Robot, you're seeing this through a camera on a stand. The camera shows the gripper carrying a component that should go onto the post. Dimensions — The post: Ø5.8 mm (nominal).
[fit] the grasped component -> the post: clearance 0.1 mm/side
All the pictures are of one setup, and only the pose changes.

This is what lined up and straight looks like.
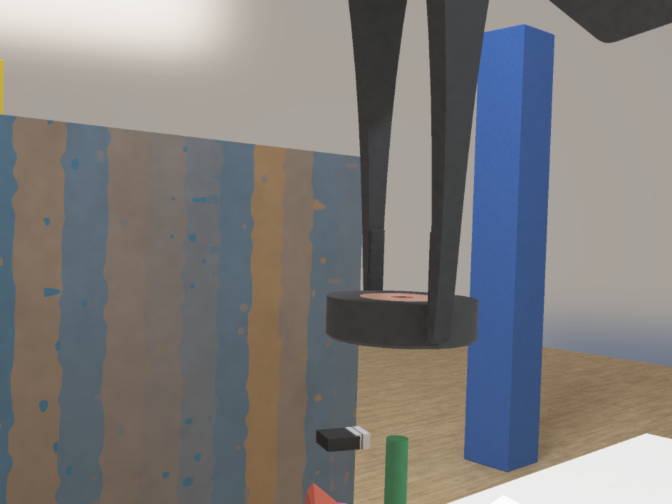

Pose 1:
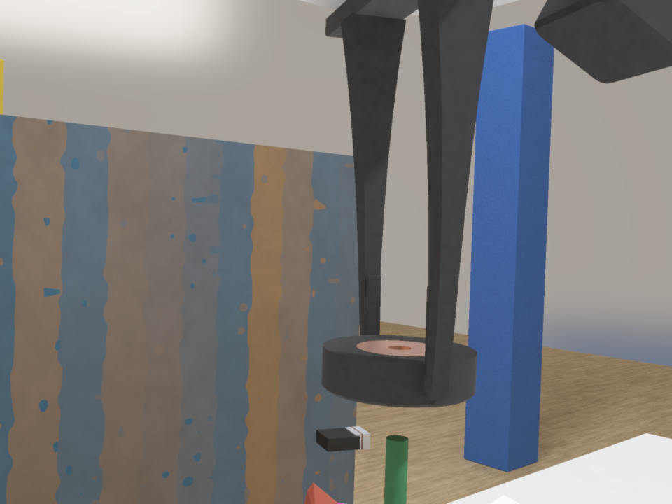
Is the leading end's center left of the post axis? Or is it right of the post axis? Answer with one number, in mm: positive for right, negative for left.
-0.3

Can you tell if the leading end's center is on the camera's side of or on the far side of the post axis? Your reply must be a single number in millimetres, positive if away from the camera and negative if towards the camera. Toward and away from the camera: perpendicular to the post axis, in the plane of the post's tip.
-3.6

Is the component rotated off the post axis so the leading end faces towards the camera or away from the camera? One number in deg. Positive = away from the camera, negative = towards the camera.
1

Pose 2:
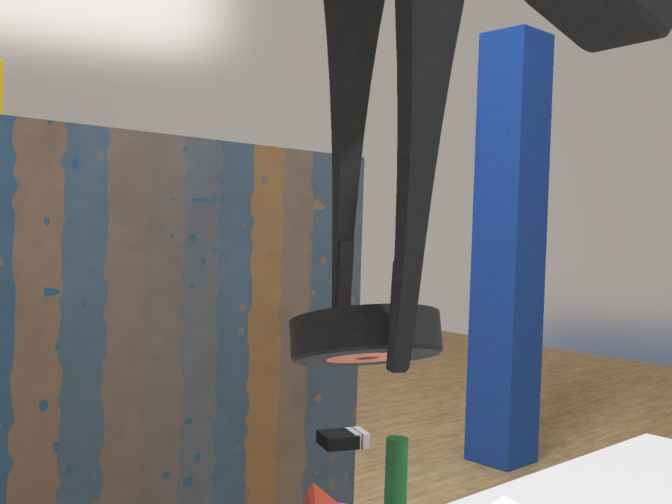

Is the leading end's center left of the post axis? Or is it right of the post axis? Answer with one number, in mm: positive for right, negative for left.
-8.4

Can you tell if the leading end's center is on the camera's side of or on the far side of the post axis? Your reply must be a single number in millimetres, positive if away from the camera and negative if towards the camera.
-2.9

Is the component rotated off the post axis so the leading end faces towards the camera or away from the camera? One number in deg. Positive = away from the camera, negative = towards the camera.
-16
